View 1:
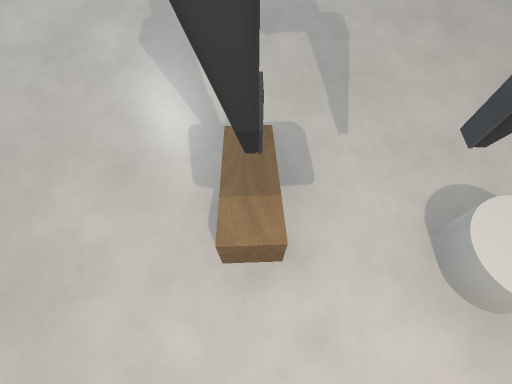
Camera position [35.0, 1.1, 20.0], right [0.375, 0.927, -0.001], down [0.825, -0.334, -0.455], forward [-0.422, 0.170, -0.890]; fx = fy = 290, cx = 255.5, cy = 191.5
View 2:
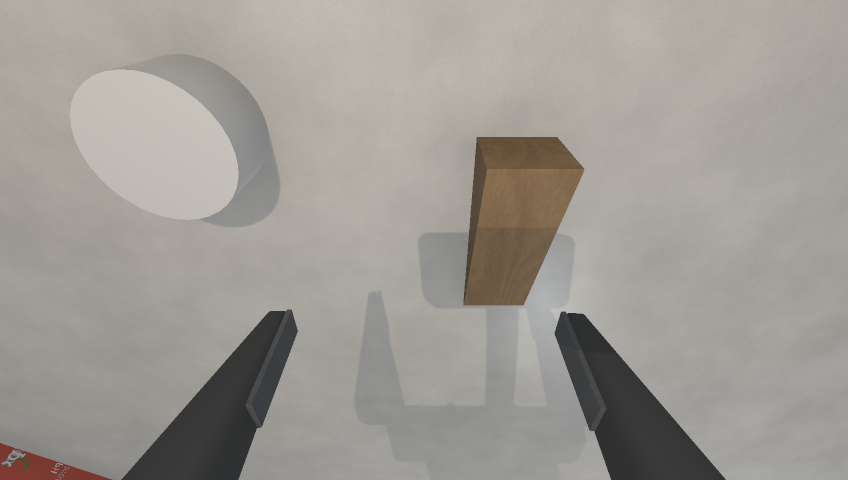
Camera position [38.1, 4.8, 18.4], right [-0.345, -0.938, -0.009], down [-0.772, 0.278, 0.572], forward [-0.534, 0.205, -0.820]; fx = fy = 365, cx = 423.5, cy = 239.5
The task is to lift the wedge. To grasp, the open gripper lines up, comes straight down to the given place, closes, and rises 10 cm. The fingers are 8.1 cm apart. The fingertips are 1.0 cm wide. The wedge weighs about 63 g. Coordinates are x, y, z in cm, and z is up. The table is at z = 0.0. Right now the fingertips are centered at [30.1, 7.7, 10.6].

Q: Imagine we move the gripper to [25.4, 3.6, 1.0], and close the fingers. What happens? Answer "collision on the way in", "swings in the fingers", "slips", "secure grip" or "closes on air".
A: secure grip

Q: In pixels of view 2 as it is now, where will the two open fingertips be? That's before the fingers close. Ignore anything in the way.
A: [450, 230] and [593, 231]

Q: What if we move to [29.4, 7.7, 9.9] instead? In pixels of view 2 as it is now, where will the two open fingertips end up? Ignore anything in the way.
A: [312, 318] and [554, 320]

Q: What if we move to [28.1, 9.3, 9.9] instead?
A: [293, 351] and [515, 353]
